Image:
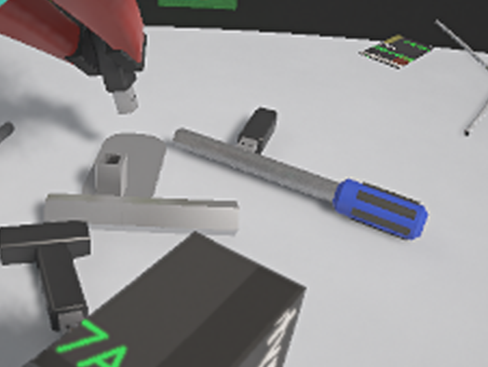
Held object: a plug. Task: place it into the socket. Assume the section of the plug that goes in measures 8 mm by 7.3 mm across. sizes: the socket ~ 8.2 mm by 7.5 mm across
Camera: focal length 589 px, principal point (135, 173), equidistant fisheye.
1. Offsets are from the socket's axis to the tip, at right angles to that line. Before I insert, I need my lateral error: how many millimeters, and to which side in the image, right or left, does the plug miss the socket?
7.6 mm, right

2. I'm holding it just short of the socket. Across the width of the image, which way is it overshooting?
To the right.

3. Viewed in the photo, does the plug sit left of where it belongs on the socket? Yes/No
No

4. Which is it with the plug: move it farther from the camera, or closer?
Move it closer to the camera, 22.0 mm.

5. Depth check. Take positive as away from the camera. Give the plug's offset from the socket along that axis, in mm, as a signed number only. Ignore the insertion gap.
+22.0

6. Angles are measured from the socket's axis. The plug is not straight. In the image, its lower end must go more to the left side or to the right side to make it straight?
left

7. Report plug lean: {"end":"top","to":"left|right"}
{"end":"top","to":"left"}

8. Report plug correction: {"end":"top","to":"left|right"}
{"end":"top","to":"right"}
